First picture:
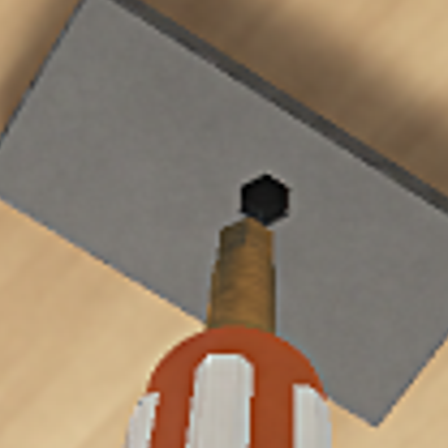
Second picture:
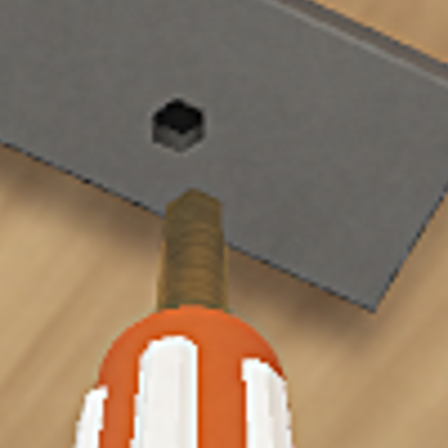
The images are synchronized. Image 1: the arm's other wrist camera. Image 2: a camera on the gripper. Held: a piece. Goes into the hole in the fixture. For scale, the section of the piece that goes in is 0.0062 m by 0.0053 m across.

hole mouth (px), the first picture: x=264, y=200
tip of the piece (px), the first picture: x=246, y=243
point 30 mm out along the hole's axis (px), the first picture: x=269, y=275
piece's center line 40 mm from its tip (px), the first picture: x=234, y=407
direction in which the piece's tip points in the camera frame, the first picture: [0.10, -0.41, 0.91]
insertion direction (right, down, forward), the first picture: [0.08, -0.38, 0.92]
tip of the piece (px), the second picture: x=194, y=216
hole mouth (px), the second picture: x=178, y=128
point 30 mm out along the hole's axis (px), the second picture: x=166, y=225
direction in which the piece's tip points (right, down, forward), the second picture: [0.10, -0.41, 0.91]
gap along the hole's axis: 24 mm
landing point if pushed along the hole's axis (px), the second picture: x=200, y=139
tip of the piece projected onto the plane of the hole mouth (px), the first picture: x=245, y=187
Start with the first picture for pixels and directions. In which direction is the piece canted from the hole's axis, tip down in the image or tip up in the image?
up
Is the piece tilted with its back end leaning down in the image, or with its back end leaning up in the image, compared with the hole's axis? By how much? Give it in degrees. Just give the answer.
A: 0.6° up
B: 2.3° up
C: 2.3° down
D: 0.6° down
C
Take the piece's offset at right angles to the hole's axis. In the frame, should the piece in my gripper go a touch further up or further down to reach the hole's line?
down
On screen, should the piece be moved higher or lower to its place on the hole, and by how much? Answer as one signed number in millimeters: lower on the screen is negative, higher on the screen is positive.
-2 mm
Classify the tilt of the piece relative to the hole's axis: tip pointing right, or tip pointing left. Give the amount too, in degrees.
right, 1.4°
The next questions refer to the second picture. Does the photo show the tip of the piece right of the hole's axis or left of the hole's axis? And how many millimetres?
right, 3 mm
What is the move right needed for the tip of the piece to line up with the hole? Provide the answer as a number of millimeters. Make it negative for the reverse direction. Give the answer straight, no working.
-3
